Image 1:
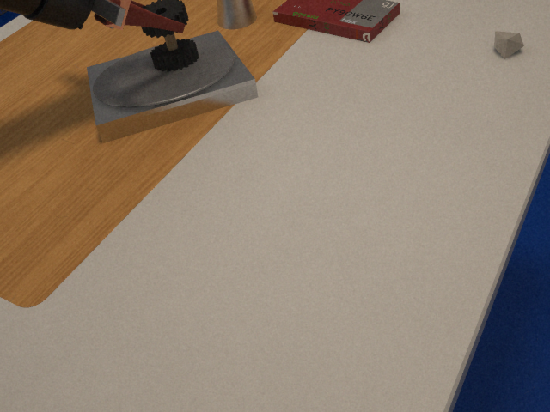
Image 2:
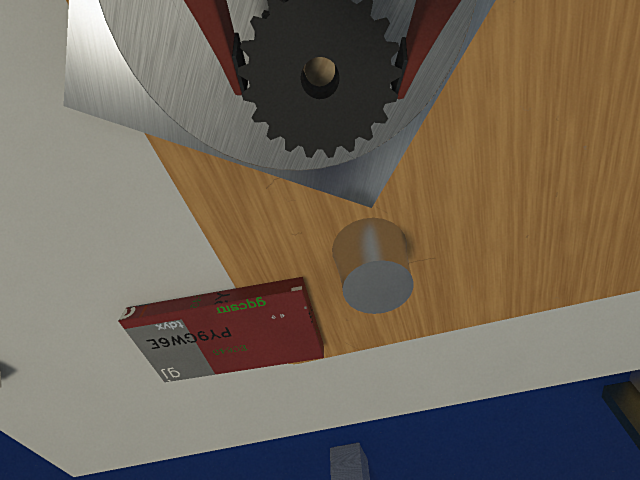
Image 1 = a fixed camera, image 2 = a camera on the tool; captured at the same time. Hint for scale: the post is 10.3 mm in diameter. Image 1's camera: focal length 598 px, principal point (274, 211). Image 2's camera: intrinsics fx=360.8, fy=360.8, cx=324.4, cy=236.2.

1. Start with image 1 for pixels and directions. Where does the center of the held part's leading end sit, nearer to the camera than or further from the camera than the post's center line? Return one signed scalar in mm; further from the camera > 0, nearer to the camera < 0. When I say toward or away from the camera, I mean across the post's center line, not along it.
-1.9

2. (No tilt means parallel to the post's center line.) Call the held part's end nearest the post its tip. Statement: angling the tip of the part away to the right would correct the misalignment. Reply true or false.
false

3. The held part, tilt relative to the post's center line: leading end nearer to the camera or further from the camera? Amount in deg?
11° further

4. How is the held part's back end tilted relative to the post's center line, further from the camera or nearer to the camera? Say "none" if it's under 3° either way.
Nearer
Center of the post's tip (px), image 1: (168, 34)
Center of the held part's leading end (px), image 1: (165, 24)
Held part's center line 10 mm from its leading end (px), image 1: (162, 14)
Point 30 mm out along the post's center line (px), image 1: (160, 3)
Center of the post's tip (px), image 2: (320, 70)
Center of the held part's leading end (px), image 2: (320, 73)
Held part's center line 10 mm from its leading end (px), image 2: (320, 77)
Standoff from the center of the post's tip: 10.5 mm
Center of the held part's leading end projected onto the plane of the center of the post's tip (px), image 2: (315, 66)
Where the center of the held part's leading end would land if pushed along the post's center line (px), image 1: (168, 34)

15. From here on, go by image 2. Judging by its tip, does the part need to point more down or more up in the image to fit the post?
up

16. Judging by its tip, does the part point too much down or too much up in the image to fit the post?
down
